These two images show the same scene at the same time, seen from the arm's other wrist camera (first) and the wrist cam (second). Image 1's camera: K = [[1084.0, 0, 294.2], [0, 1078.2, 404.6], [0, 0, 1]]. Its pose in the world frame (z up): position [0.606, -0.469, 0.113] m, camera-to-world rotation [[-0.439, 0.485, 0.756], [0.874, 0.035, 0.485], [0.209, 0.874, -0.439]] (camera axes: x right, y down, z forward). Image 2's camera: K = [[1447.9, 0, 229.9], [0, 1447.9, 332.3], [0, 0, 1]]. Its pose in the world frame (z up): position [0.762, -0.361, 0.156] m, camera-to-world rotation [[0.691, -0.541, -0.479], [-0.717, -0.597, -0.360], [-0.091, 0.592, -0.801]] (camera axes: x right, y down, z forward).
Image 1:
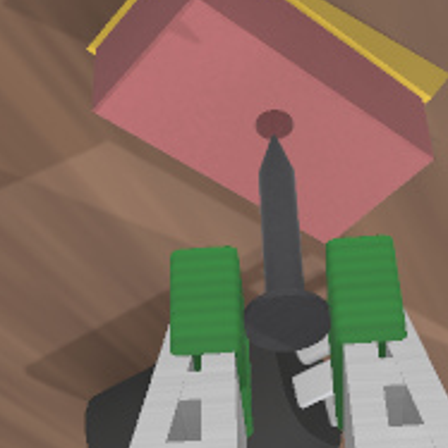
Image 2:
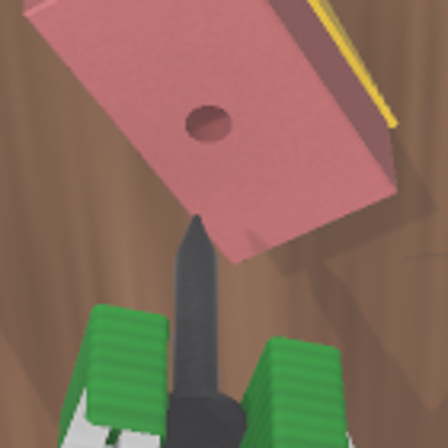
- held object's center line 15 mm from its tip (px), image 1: [280, 225]
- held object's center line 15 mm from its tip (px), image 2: [195, 316]
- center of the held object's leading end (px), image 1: [273, 136]
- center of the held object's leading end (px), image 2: [196, 216]
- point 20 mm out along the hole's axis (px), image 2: [209, 250]

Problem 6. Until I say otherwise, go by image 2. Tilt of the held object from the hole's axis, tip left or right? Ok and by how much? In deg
0°
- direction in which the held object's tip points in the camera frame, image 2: [-0.01, -0.72, 0.69]
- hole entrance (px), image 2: [208, 124]

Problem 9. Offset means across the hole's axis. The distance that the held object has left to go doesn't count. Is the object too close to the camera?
No.

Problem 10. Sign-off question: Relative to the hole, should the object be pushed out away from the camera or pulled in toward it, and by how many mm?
In toward the camera, 5.5 mm
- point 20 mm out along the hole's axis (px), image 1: [282, 235]
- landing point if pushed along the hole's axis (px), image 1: [270, 90]

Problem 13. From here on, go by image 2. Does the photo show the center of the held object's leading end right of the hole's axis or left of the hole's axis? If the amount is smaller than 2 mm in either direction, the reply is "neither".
neither

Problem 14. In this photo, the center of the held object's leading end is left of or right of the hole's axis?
left
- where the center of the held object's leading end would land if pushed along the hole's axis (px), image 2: [196, 163]
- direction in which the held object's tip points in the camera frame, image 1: [-0.06, -0.82, 0.56]
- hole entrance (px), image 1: [274, 125]
